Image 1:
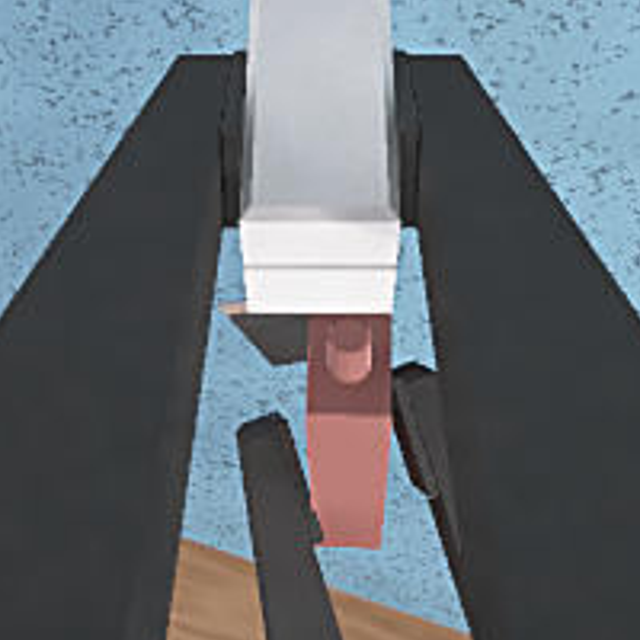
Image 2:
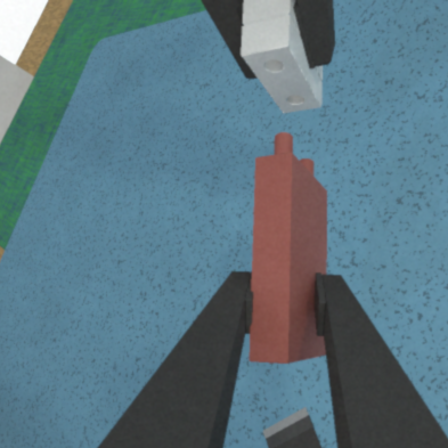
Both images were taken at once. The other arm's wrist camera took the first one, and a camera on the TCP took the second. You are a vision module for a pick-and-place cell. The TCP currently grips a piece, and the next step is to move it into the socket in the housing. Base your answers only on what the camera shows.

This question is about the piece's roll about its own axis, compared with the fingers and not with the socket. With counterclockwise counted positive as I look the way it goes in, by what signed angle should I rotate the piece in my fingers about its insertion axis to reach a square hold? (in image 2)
-23°
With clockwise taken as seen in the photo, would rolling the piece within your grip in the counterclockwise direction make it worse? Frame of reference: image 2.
Yes
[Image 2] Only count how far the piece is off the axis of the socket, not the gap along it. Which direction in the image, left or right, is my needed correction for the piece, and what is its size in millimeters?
Left, 4.9 mm
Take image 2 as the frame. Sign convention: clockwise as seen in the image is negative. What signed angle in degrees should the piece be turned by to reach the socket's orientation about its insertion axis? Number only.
-2
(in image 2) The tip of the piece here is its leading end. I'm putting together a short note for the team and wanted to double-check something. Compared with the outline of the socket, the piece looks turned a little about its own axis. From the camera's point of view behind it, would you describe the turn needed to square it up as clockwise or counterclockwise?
Clockwise
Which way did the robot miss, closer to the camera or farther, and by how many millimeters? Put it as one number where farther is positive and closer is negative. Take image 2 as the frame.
-1.0 mm
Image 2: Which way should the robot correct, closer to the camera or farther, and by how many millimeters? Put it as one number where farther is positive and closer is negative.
+1.0 mm
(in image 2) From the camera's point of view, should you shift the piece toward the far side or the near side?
The far side
